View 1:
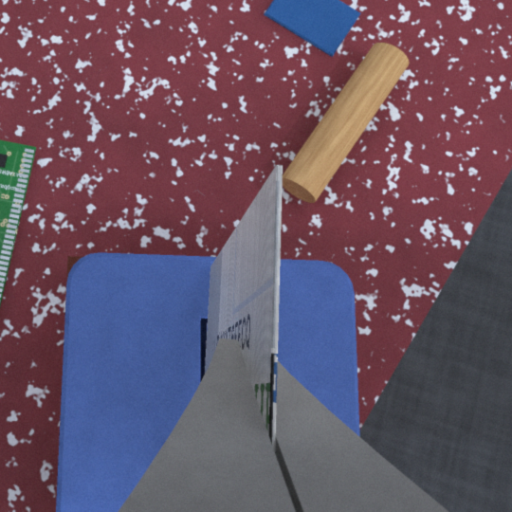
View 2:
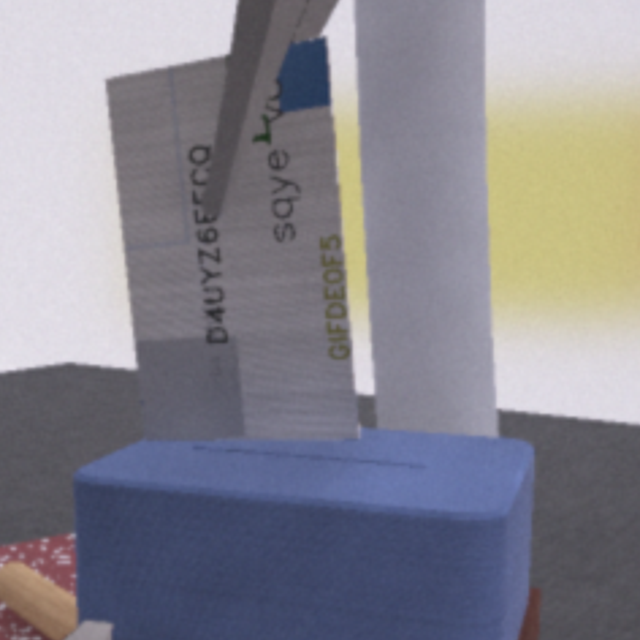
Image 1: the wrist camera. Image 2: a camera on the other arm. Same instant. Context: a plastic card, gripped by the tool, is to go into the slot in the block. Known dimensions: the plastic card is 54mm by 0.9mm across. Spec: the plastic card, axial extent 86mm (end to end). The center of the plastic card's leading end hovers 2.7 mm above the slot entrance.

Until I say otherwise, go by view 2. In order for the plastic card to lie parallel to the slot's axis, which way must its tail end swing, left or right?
Right

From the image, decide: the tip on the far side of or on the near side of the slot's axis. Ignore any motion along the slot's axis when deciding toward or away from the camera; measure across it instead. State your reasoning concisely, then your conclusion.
Tip at (246, 440), slot at (303, 456)
Gap along the axis ≈ 2.7 mm
Pushed straight in, it lands at (246, 451)
Its miss has a component of 4.2 px to the far side
Scale that way ≈ 0.93 px/mm
Offset = 4.2 / 0.93 = 4.5 mm
Answer: Far side

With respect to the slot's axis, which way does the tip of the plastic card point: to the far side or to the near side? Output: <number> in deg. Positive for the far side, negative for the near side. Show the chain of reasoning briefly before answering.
If it were straight, the plastic card would be seen about 78° from end-on
It's seen about 79° from end-on
Its tail end leans 79 - 78 = 1° to the far side, so its tip points to the near side
Answer: -1

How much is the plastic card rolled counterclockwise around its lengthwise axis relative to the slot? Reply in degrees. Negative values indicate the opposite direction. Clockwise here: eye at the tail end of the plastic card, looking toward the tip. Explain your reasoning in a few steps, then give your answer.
Across its tip, its midline runs from (150, 440) to (353, 439)
Matched to the slot, that would run from (147, 442) to (355, 438)
So it's rolled about 4° clockwise
Answer: -4

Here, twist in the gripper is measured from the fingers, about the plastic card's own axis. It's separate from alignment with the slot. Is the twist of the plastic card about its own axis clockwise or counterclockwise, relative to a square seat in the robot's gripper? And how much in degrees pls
0 degrees
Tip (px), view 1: (206, 373)
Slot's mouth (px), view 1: (203, 429)
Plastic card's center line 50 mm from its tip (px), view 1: (235, 364)
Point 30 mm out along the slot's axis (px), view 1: (222, 450)
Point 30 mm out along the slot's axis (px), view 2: (304, 324)
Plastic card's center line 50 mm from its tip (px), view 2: (226, 223)
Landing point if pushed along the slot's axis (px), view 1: (204, 372)

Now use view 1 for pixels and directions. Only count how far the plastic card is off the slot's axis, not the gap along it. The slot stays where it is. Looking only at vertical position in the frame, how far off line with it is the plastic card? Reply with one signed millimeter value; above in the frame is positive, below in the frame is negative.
+13.7 mm
